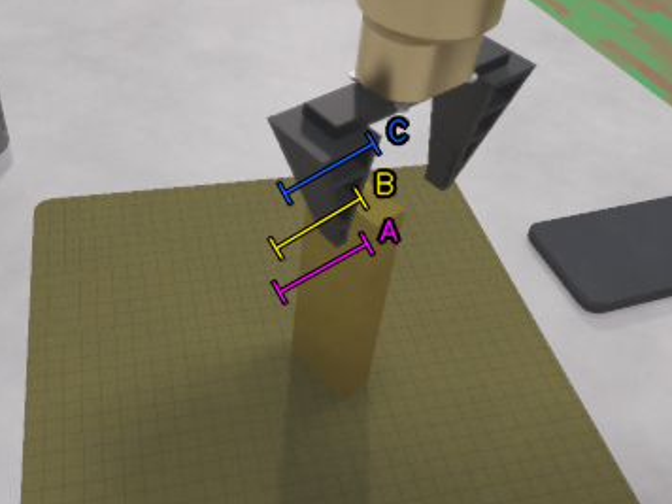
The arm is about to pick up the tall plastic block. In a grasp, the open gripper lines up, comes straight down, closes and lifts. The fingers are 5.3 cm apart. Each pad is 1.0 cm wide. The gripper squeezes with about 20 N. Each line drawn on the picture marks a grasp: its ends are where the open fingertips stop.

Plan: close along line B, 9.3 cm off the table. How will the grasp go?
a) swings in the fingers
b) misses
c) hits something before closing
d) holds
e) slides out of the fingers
d
